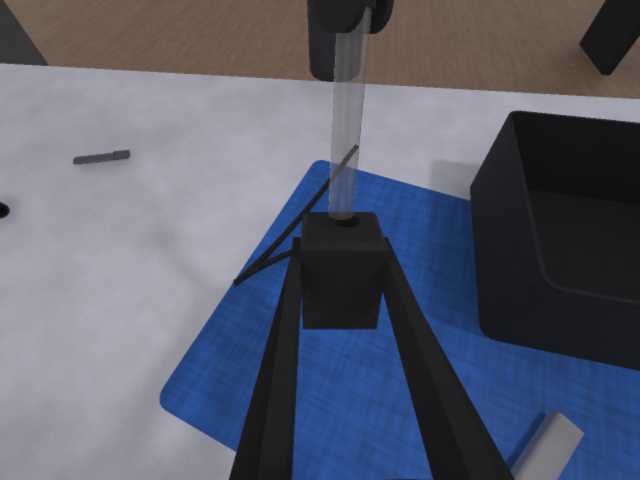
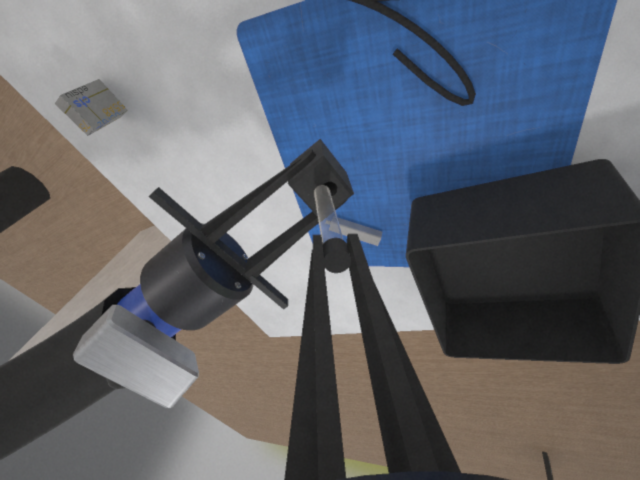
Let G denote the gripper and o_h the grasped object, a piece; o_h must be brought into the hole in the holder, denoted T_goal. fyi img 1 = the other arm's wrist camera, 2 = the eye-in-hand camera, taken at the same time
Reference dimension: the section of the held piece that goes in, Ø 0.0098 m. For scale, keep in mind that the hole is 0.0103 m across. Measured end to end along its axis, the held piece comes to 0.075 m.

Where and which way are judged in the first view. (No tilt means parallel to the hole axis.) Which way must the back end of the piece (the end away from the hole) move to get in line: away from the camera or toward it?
Toward it

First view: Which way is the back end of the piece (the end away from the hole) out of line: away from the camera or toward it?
Away from the camera

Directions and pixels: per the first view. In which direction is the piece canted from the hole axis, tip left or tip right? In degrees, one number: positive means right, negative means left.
-1

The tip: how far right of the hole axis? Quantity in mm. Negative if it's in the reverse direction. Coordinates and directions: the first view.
-3

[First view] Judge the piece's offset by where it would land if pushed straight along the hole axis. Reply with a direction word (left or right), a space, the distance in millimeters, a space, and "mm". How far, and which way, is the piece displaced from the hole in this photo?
left 3 mm

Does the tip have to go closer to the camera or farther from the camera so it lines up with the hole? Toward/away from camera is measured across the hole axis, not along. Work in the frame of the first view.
farther

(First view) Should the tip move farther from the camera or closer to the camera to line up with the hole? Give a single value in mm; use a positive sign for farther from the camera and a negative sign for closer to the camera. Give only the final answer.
4
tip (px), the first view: (340, 215)
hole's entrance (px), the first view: (347, 221)
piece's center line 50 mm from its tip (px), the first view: (350, 70)
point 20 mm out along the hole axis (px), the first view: (350, 175)
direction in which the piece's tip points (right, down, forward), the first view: [-0.02, 0.86, 0.51]
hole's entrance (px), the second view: (329, 189)
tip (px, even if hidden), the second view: (321, 192)
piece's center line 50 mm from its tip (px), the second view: (330, 231)
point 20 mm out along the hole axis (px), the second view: (331, 202)
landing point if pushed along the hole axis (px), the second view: (321, 189)
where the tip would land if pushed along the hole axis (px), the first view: (340, 225)
